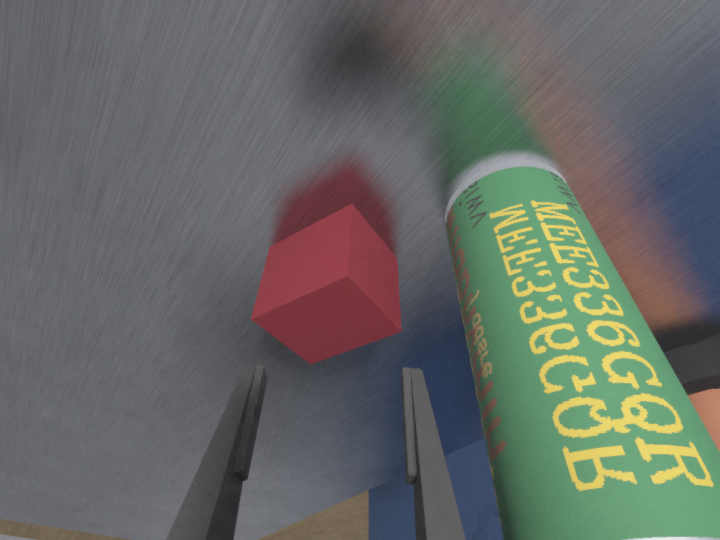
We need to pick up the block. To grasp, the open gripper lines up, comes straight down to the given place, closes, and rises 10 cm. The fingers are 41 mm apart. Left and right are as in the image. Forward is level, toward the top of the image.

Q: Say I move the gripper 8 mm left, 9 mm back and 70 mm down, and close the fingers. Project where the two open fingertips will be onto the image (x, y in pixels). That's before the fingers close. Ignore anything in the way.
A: (280, 241) and (374, 242)

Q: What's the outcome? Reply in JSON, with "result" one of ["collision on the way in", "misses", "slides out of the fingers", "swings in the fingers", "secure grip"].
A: {"result": "collision on the way in"}

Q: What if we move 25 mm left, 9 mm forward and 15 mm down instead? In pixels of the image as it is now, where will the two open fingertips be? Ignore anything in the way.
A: (191, 311) and (321, 313)

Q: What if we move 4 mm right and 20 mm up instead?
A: (269, 434) and (421, 437)

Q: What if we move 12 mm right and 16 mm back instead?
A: (309, 398) and (433, 400)

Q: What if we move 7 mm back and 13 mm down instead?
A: (276, 348) and (398, 350)

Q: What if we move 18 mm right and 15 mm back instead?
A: (326, 395) and (452, 398)

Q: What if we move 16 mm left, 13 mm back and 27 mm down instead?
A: (241, 324) and (351, 326)

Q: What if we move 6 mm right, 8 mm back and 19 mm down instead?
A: (297, 335) and (415, 337)

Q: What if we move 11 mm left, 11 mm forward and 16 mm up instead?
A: (205, 400) and (363, 403)
